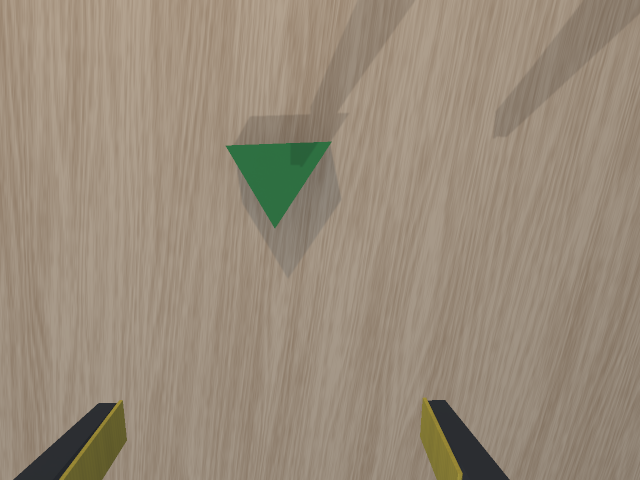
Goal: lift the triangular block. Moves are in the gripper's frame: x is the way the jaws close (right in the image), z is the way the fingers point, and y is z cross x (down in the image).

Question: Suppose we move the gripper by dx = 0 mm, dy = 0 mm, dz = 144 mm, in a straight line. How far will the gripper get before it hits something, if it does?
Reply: About 135 mm

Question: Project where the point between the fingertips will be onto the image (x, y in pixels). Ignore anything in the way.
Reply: [292, 277]

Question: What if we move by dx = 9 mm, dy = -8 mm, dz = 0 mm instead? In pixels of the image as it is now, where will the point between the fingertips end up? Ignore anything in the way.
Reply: [302, 394]

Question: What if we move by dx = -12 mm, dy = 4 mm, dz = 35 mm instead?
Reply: [250, 370]

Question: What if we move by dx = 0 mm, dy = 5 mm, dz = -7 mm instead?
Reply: [273, 450]
